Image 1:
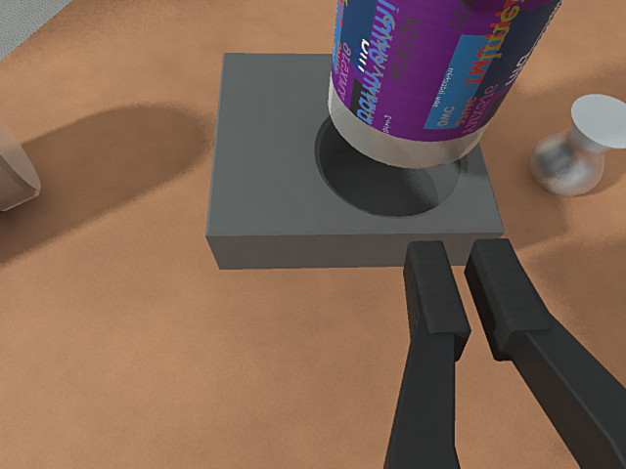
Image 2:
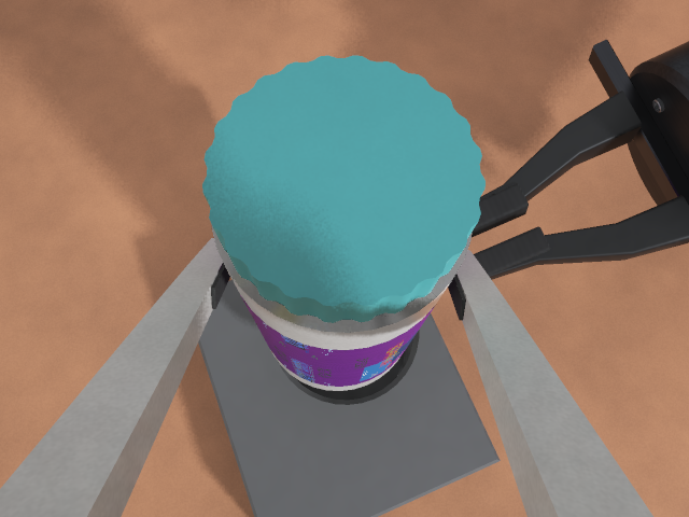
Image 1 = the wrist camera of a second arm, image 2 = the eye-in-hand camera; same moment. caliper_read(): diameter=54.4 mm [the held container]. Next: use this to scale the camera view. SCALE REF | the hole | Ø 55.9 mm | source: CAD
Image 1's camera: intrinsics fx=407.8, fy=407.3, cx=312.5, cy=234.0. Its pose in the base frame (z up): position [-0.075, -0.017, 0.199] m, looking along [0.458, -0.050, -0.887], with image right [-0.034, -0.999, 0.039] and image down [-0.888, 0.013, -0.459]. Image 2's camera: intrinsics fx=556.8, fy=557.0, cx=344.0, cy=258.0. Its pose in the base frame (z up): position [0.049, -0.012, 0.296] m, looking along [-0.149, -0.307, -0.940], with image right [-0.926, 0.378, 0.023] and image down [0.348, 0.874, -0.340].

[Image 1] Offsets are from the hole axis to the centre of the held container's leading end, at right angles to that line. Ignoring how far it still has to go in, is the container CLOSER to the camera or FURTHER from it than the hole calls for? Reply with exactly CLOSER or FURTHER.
FURTHER
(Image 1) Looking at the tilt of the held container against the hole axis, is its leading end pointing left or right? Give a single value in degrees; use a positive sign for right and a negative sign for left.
0
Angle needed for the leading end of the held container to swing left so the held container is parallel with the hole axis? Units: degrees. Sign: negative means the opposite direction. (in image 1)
0
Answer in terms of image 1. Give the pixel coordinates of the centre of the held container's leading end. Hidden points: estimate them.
(405, 109)
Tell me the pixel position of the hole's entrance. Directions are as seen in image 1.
(390, 152)
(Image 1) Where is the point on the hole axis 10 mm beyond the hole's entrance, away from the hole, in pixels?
(396, 134)
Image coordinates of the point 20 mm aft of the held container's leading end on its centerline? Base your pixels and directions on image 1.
(420, 61)
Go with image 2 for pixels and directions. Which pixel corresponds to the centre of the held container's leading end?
(337, 316)
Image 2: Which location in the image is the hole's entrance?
(345, 328)
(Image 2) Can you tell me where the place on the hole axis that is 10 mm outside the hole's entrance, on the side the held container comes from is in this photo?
(346, 322)
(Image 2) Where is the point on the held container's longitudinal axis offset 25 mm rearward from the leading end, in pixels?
(338, 298)
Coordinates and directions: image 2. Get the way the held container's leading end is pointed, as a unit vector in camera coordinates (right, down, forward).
[-0.02, 0.34, 0.94]
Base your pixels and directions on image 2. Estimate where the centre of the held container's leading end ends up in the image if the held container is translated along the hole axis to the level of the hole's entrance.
(337, 328)
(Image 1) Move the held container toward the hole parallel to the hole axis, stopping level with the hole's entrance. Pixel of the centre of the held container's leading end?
(393, 145)
